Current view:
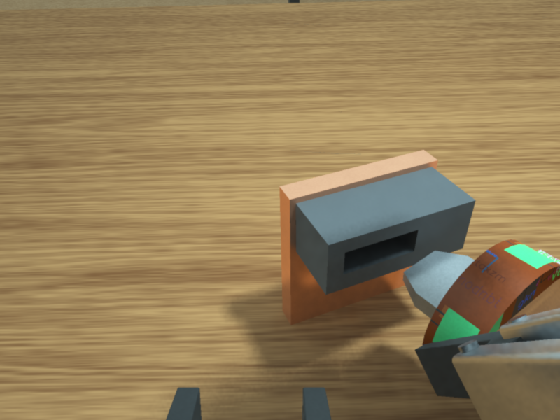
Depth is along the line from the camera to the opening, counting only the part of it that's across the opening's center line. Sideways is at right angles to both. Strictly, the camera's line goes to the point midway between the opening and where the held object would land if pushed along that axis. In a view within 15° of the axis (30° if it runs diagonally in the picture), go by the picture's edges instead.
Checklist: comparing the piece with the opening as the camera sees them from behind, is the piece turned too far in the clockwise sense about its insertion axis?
No

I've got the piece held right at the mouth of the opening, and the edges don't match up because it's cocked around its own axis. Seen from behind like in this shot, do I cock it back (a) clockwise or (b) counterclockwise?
a

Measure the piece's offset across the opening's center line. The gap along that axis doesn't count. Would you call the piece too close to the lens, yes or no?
No

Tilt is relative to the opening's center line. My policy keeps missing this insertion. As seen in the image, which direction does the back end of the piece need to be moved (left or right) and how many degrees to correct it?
Left, 11 degrees

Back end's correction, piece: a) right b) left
b

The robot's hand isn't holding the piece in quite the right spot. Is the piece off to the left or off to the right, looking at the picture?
It's off to the right.
